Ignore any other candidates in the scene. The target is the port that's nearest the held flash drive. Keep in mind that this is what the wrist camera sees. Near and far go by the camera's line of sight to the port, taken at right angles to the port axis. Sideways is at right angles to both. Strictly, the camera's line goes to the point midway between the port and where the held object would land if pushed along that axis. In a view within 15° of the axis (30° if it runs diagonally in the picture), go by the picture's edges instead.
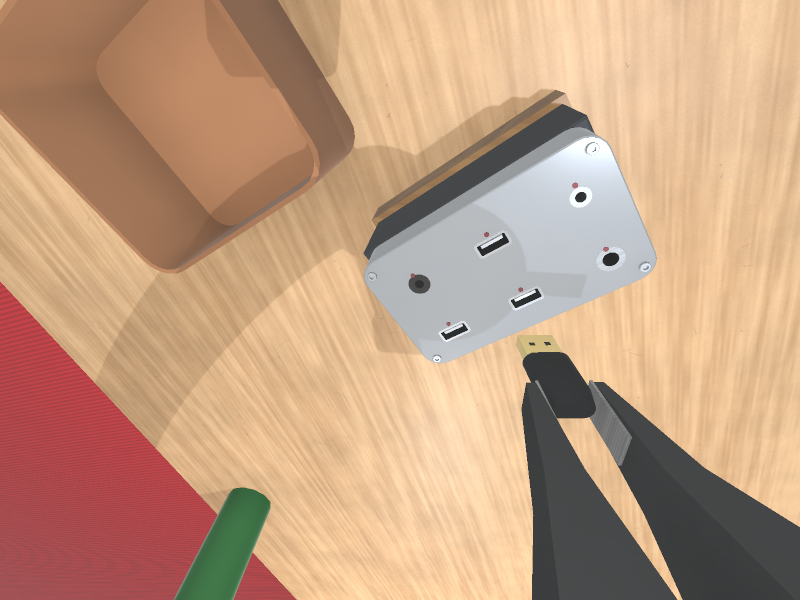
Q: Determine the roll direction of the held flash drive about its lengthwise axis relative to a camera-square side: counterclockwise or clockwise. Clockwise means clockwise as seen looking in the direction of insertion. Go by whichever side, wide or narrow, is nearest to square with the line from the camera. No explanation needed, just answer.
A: Clockwise
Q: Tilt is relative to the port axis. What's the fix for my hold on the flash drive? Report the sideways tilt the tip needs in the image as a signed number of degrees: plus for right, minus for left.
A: 9°
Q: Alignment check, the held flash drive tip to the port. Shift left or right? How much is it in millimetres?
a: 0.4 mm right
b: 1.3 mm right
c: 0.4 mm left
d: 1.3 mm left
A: b
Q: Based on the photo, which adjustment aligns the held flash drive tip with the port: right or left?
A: Right
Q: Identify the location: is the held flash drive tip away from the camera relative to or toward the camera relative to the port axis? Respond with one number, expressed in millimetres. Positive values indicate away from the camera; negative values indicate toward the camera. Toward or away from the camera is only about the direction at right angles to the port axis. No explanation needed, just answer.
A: -6.3
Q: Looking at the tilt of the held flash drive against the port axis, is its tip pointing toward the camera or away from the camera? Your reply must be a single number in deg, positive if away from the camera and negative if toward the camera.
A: 1
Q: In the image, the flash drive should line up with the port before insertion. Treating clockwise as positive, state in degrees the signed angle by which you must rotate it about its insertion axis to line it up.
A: -35°
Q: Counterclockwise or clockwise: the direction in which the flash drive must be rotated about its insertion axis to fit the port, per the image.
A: counterclockwise
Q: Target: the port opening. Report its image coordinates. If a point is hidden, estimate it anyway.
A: (526, 298)
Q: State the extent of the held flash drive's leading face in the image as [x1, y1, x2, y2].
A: [515, 334, 551, 345]
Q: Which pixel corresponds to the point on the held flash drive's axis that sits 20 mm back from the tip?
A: (554, 376)
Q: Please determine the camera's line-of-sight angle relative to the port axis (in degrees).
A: 33 deg
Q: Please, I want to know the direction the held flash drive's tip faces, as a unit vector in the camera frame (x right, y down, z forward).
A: [-0.01, -0.46, 0.89]
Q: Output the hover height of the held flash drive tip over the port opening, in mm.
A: 37.0 mm
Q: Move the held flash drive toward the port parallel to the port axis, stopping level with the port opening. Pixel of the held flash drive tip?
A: (519, 287)
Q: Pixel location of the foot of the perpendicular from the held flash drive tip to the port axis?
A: (540, 352)
